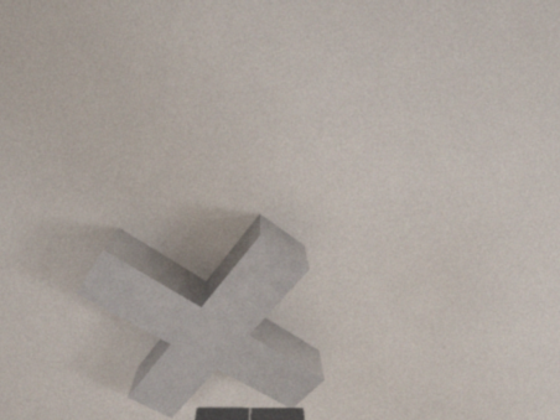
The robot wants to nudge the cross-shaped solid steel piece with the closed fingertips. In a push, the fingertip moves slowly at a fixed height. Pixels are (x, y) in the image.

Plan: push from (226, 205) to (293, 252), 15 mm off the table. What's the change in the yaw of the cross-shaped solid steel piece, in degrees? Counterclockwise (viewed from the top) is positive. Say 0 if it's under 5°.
-19
